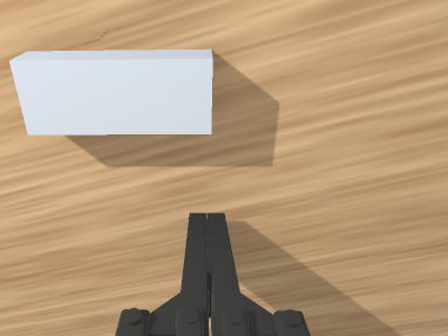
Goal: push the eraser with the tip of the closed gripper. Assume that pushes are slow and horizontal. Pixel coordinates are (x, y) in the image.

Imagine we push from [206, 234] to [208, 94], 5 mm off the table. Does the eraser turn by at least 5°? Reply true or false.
true
